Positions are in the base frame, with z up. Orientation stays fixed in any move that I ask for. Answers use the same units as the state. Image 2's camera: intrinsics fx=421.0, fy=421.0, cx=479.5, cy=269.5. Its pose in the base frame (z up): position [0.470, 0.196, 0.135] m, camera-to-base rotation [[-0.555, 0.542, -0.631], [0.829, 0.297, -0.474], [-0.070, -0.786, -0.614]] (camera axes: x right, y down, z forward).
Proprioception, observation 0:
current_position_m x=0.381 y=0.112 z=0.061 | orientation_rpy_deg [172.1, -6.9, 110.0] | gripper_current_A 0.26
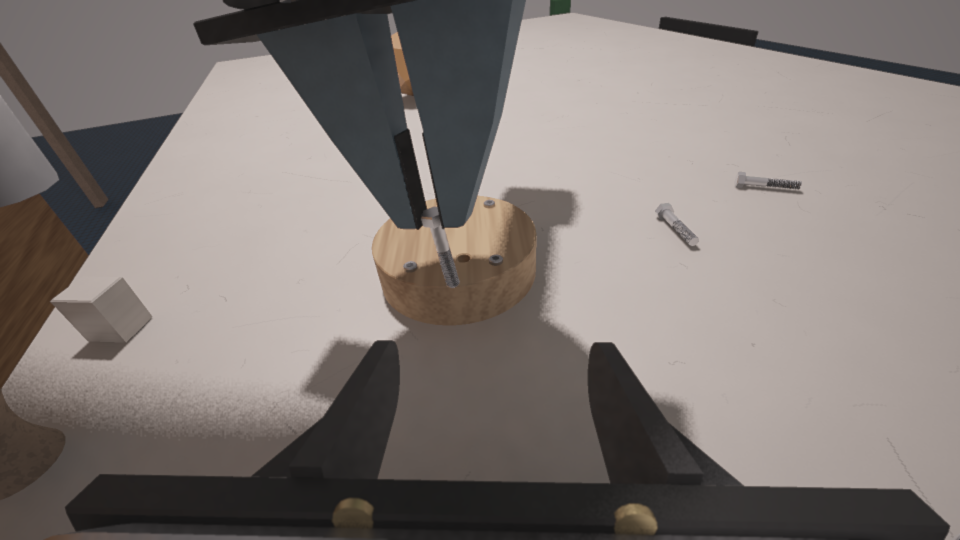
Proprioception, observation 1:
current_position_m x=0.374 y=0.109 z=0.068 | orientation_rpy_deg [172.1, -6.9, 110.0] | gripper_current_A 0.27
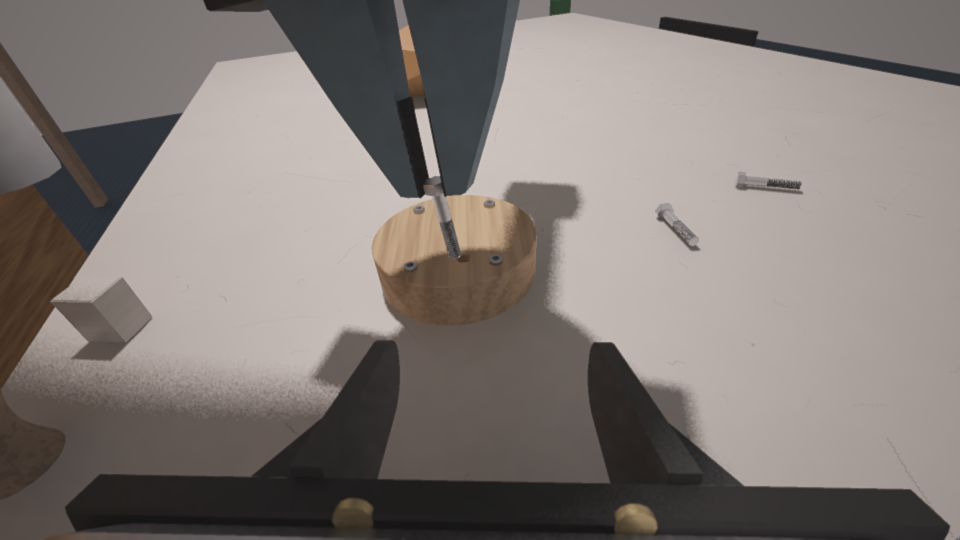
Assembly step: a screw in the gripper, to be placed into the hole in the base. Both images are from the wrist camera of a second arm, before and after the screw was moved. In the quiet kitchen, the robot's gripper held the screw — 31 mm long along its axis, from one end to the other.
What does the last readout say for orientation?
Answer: [172.1, -6.9, 110.0]

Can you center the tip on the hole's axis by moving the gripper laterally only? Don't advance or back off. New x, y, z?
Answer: x=0.365 y=0.106 z=0.068

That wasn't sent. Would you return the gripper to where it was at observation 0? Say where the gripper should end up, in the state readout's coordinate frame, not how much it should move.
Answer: x=0.381 y=0.112 z=0.061

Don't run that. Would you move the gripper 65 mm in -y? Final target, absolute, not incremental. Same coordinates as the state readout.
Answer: x=0.374 y=0.044 z=0.068
